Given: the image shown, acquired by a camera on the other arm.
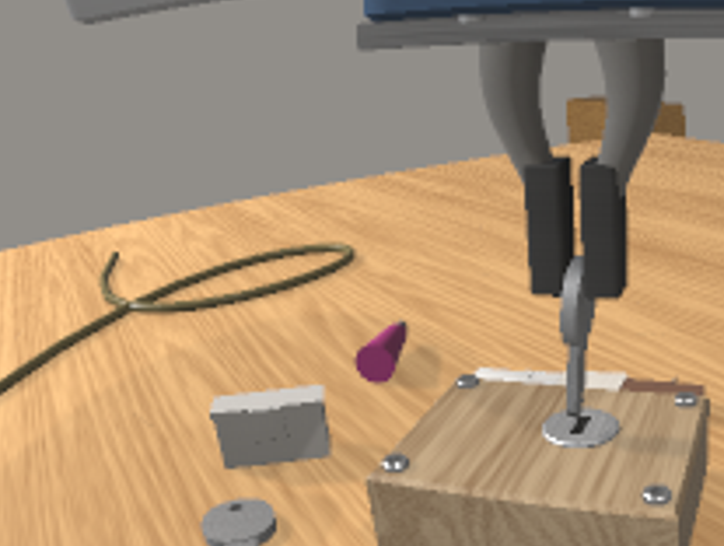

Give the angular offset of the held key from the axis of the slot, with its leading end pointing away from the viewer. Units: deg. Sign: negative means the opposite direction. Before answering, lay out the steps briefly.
If it were straight, the held key would be seen about 62° from end-on
It's seen about 62° from end-on
Its upper end leans 62 - 62 = 0°
So: 0
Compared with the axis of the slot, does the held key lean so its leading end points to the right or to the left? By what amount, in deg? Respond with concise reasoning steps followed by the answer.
Leading end at (575, 414)
30 mm back along its center line: (579, 295)
If it were straight, that would be at (570, 294)
The difference has a component of 9.7 px to the right
At about 4.51 px/mm, that's 9.7 / 4.51 = 2.2 mm
Its upper end leans asin(2.2 / 30) = 4° that way, so its leading end points to the left
So: 4° left
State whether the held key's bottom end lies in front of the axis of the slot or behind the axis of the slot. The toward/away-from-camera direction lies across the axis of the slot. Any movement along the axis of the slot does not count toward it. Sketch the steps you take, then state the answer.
Leading end at (575, 414), slot at (580, 425)
Gap along the axis ≈ 4.8 mm
Pushed straight in, it lands at (576, 432)
Its miss has a component of 7.4 px toward the viewer
Scale that way ≈ 1.99 px/mm
Offset = 7.4 / 1.99 = 3.7 mm
So: in front
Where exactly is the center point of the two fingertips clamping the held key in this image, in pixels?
(580, 289)
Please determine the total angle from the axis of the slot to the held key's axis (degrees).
4
